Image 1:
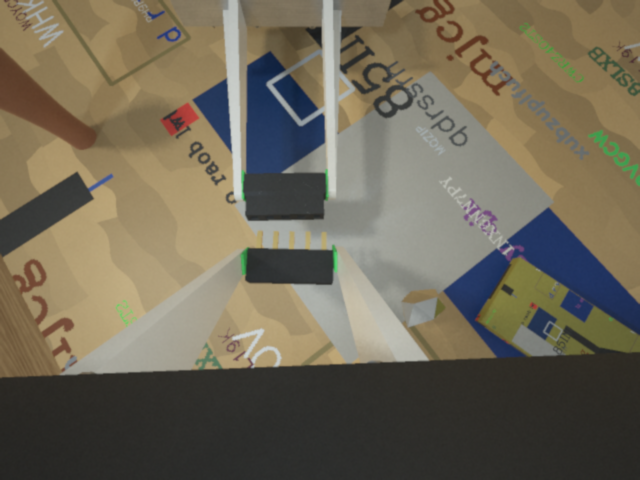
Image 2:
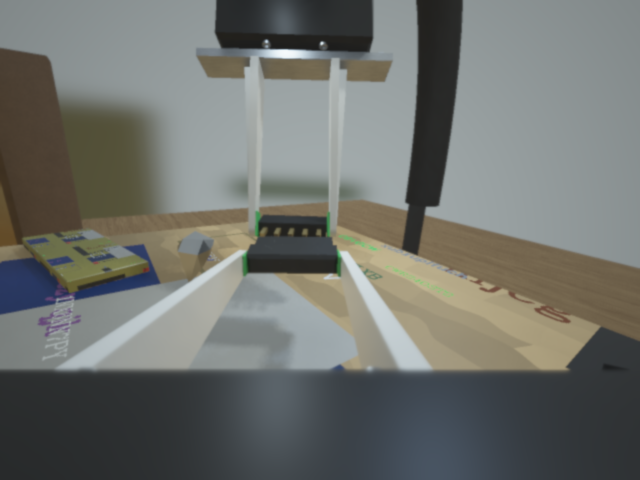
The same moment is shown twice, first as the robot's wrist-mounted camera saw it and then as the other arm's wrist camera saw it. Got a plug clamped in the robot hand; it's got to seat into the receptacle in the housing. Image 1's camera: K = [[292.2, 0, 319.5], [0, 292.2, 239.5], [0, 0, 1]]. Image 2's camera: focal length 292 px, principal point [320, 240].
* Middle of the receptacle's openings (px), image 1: [285, 217]
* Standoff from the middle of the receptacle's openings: 0.82 cm
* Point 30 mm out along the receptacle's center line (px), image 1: [285, 274]
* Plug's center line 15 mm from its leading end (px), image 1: [290, 261]
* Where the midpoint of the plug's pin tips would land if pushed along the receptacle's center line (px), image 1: [292, 217]
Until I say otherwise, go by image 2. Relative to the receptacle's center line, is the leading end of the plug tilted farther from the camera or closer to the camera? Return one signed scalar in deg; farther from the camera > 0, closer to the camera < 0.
-4
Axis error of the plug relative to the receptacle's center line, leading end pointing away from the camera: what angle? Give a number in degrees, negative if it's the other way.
-4
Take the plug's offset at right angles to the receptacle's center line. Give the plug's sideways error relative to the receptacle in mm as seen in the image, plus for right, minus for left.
-3.4 mm
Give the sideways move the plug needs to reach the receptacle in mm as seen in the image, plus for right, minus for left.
+3.4 mm
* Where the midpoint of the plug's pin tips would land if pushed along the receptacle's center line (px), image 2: [289, 242]
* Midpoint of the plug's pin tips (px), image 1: [292, 231]
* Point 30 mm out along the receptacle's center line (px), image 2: [298, 222]
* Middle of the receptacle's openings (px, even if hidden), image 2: [295, 243]
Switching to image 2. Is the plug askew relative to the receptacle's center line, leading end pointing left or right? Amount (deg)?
4° left
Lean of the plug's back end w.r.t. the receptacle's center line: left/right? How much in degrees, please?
4° right
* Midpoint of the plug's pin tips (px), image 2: [290, 236]
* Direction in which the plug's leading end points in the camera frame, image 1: [0.02, -0.96, 0.26]
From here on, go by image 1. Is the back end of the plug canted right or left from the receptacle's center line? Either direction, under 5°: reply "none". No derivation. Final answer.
none
